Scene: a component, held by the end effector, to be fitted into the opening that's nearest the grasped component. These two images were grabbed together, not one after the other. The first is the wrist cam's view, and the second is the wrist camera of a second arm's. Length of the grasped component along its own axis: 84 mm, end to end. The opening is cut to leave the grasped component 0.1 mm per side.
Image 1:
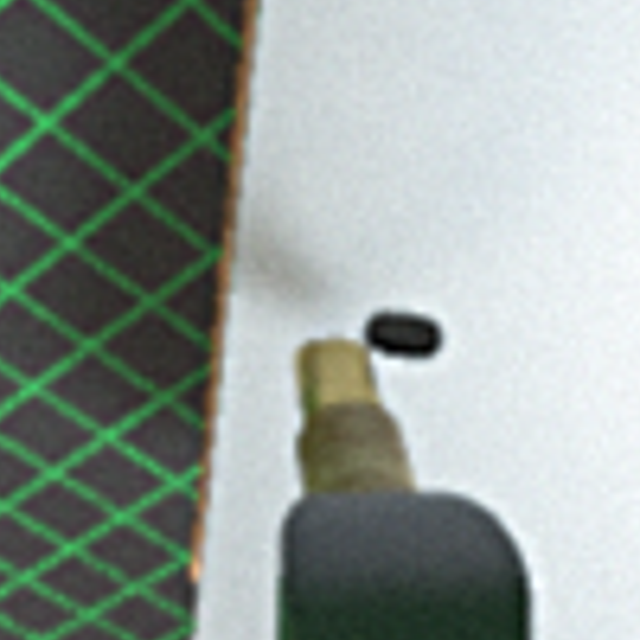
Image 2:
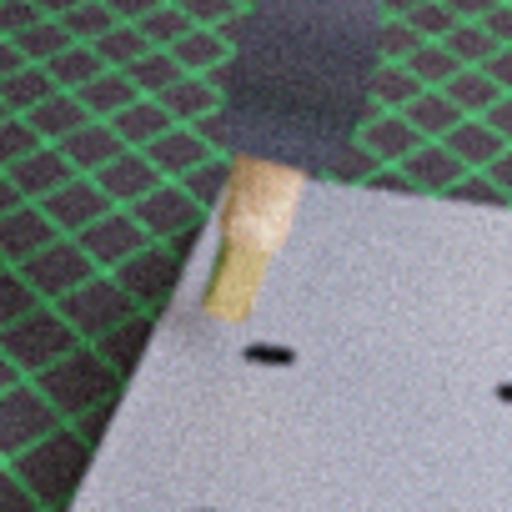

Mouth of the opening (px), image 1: (404, 335)
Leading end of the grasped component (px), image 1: (330, 358)
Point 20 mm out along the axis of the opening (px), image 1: (393, 436)
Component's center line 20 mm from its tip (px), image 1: (354, 467)
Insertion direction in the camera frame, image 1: [0.00, -0.61, 0.79]
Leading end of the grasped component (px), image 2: (226, 310)
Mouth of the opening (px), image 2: (268, 354)
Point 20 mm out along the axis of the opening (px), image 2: (275, 252)
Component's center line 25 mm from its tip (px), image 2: (265, 184)
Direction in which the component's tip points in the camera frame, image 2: [-0.29, 0.84, 0.45]
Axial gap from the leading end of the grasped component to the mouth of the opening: 7.5 mm
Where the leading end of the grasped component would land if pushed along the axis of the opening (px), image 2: (224, 347)
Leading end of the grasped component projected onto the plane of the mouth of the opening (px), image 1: (336, 323)
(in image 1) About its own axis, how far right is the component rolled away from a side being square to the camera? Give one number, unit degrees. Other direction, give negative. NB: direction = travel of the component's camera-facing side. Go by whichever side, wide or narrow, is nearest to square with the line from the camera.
13
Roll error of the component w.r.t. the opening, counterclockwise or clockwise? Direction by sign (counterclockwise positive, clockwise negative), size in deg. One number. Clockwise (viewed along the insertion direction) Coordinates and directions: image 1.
5
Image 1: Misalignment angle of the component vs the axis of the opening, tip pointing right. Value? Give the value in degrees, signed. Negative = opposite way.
-12
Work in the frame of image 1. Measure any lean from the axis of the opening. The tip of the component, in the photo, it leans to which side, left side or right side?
left
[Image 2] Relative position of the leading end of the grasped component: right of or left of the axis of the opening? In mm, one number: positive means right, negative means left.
-7.5
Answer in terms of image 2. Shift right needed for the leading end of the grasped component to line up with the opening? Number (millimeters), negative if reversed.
7.5
